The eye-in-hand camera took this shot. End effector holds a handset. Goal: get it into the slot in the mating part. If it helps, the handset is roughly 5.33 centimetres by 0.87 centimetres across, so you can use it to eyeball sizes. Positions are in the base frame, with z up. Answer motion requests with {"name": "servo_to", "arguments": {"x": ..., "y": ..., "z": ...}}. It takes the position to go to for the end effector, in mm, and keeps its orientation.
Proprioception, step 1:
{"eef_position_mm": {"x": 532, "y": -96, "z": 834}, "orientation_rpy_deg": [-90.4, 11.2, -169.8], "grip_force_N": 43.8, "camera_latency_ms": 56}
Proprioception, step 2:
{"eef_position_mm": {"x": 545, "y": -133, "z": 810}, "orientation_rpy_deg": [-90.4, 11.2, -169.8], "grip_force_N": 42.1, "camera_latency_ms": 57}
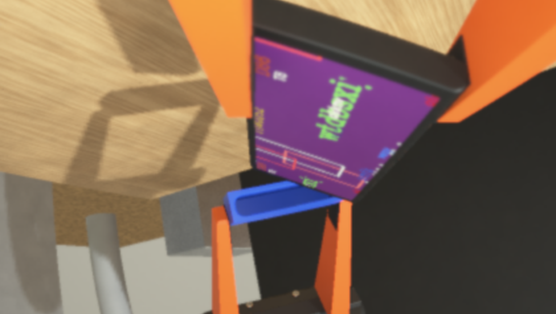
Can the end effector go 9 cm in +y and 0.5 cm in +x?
{"name": "servo_to", "arguments": {"x": 550, "y": -43, "z": 810}}
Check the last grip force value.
42.1 N
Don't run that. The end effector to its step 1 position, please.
{"name": "servo_to", "arguments": {"x": 532, "y": -96, "z": 834}}
